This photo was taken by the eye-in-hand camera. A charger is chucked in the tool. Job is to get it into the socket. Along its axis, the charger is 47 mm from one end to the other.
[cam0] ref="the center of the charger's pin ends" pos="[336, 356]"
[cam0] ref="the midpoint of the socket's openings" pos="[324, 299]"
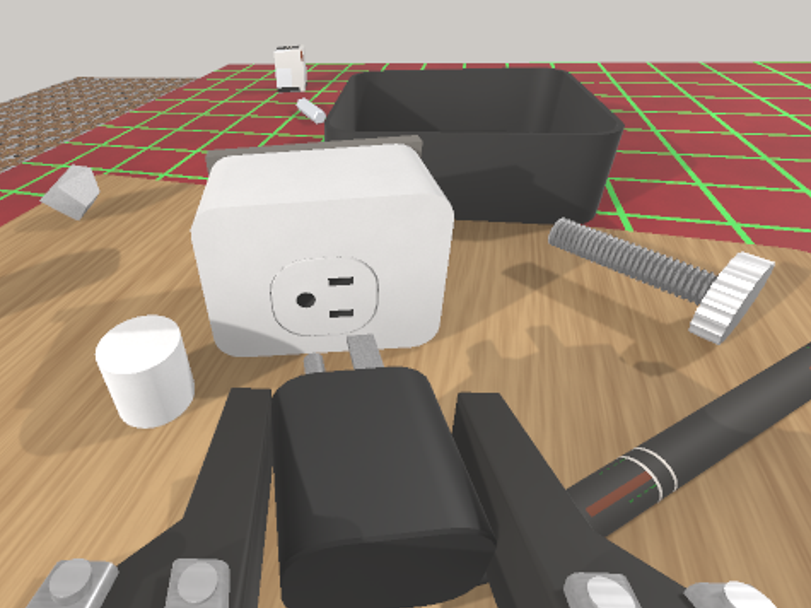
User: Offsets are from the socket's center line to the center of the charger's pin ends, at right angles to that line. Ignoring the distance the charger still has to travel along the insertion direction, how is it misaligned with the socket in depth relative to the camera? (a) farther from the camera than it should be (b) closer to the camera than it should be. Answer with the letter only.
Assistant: b

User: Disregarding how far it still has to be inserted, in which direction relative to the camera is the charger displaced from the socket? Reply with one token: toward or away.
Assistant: toward

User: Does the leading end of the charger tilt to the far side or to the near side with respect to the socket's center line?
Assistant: near side

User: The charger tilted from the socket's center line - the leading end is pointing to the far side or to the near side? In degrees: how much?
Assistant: near side, 1.9 degrees

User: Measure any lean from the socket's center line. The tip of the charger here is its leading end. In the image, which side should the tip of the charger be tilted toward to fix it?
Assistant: Right

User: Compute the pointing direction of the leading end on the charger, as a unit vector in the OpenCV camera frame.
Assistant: [-0.09, -0.56, 0.82]

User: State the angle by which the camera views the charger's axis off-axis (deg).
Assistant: 48.0 degrees

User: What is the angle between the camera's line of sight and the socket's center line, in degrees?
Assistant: 38.9 degrees

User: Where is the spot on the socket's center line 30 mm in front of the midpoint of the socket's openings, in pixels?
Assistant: [333, 372]

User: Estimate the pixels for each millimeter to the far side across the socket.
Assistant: 2.5

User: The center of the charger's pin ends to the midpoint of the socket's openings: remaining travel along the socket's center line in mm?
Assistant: 32.0 mm

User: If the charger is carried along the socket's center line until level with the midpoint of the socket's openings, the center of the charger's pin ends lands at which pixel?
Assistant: [327, 278]
